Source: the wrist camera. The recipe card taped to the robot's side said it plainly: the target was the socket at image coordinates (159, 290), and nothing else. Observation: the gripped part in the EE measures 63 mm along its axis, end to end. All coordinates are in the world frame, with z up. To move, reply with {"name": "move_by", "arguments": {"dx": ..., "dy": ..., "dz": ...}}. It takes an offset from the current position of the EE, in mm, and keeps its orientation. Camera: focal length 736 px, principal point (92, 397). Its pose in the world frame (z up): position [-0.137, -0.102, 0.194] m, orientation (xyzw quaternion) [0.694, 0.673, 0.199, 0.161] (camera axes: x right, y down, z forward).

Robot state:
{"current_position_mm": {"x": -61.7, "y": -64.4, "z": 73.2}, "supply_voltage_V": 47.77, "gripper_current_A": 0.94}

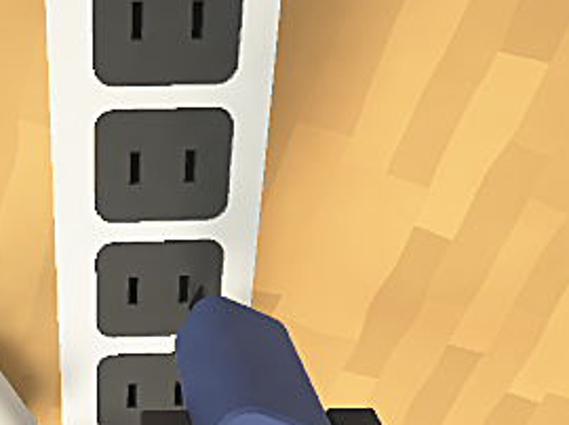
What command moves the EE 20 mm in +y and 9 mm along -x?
{"name": "move_by", "arguments": {"dx": -9.0, "dy": 20.0, "dz": 0.0}}

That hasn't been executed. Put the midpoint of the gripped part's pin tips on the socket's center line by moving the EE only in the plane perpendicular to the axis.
{"name": "move_by", "arguments": {"dx": -4.3, "dy": -15.1, "dz": 0.0}}
